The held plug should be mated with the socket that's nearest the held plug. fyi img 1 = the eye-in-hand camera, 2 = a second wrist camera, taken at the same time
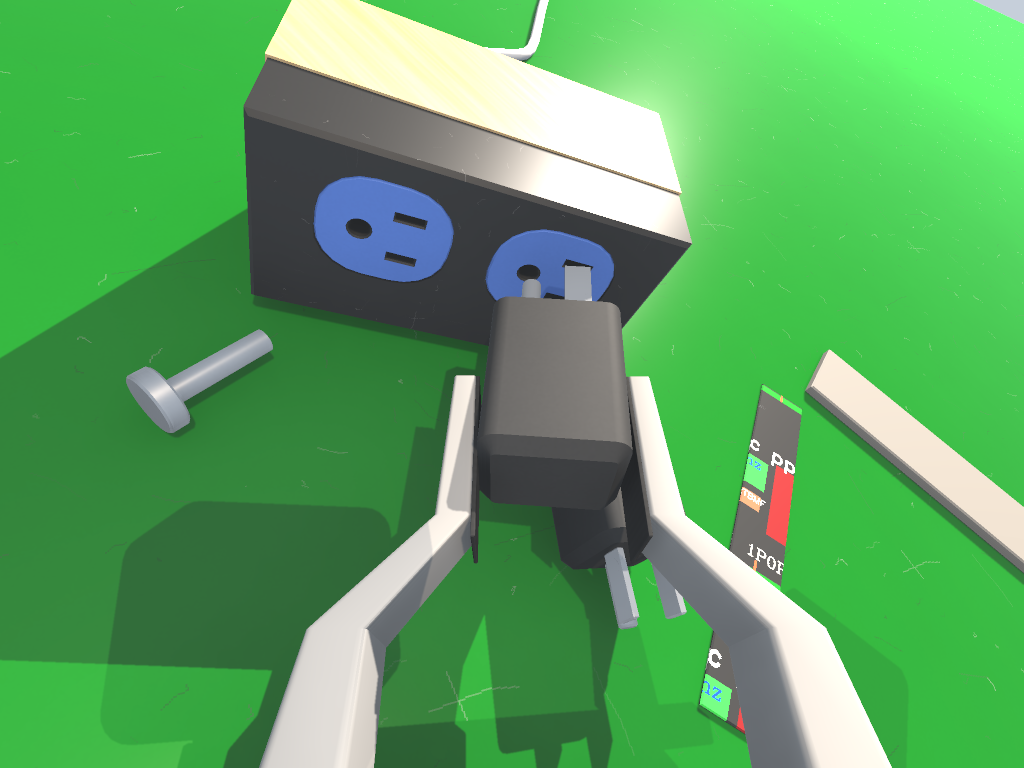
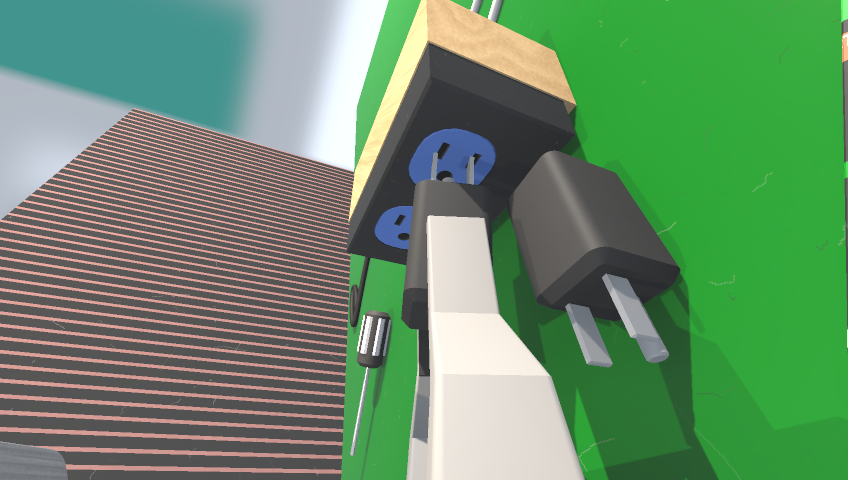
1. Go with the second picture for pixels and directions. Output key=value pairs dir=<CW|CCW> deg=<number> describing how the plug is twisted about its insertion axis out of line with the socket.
dir=CCW deg=18.9
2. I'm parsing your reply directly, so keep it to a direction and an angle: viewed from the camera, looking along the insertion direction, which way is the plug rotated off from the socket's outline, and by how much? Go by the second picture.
counterclockwise 18.9°
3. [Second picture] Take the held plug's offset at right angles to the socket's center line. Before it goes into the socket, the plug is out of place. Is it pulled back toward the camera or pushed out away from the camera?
Pulled back
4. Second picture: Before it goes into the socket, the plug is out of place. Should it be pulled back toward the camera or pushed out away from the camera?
Pushed out
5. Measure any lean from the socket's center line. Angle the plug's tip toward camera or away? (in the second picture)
away
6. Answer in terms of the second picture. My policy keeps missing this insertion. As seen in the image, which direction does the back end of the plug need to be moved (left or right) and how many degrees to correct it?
Right, 5.5 degrees
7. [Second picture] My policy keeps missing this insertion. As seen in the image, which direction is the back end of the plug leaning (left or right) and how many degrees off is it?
Left, 5.5 degrees
